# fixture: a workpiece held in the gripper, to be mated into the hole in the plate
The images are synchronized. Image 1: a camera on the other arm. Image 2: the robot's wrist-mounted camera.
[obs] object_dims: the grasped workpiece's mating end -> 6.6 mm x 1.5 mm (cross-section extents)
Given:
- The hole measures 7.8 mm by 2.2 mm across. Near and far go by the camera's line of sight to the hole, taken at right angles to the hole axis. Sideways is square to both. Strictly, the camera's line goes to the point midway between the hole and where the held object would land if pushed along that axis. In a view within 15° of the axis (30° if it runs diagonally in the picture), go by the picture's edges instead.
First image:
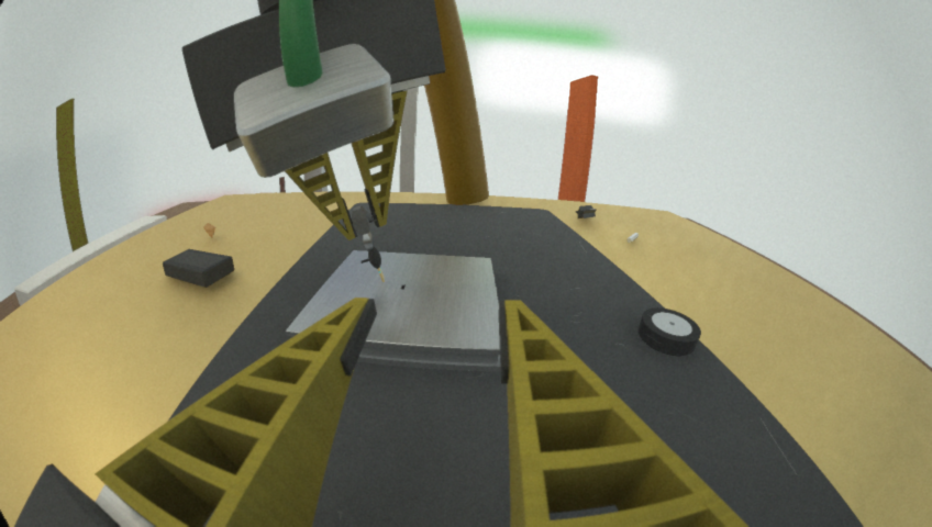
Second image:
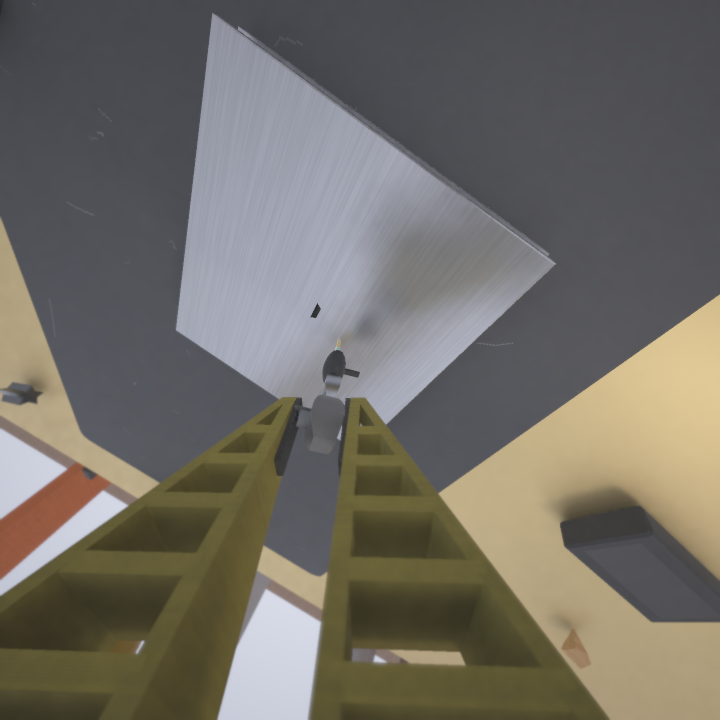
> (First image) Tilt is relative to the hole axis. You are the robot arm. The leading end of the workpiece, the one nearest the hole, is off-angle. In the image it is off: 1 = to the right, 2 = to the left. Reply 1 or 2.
1

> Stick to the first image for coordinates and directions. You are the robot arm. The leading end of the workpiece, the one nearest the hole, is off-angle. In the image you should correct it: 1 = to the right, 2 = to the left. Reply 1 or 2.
2

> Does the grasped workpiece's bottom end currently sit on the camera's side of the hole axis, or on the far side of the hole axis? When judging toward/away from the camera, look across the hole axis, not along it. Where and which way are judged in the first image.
far side

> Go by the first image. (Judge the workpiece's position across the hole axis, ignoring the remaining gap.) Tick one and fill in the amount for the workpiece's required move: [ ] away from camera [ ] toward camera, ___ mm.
Toward camera, 10.1 mm

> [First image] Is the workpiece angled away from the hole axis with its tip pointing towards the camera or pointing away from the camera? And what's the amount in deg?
away, 6 degrees

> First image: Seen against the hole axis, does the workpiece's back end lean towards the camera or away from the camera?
towards

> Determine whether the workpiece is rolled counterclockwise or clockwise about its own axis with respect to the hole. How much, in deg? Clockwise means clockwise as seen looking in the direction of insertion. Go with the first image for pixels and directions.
counterclockwise, 13 degrees

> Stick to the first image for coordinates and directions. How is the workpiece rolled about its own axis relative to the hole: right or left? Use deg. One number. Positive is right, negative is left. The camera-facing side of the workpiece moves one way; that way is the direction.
+13
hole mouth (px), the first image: (403, 287)
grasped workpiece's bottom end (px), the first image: (383, 279)
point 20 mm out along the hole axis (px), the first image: (402, 260)
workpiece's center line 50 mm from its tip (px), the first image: (360, 217)
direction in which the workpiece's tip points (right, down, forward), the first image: [0.19, 0.84, 0.50]
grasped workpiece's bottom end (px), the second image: (338, 344)
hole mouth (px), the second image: (316, 311)
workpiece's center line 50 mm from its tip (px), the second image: (323, 427)
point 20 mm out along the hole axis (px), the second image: (292, 333)
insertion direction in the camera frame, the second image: [0.33, -0.53, 0.78]
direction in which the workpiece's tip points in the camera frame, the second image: [0.03, -0.56, 0.83]
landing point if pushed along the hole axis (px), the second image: (339, 342)
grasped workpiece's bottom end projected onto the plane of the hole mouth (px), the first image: (383, 281)
